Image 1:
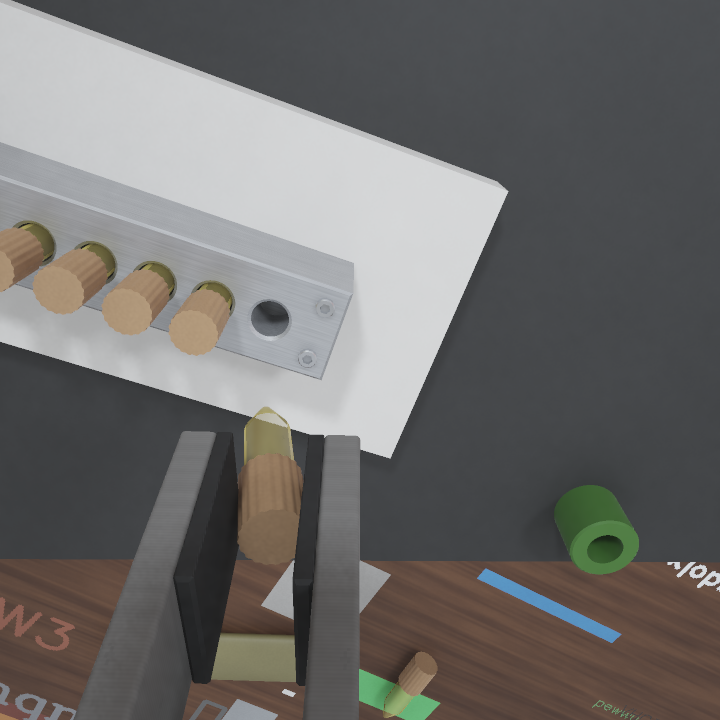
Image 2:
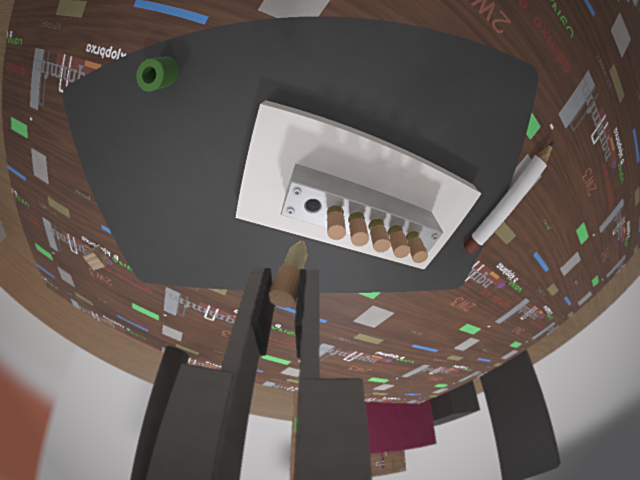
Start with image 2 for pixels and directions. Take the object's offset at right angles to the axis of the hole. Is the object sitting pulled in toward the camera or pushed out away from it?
Pulled in toward the camera, 4 mm.
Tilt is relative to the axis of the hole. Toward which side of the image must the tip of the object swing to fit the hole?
Left
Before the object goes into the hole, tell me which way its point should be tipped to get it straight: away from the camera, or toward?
Toward
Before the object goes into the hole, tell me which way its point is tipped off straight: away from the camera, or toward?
Away
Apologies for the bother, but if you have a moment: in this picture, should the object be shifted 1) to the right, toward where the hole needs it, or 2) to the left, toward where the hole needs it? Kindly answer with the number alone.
1
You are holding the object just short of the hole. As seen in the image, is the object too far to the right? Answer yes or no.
No
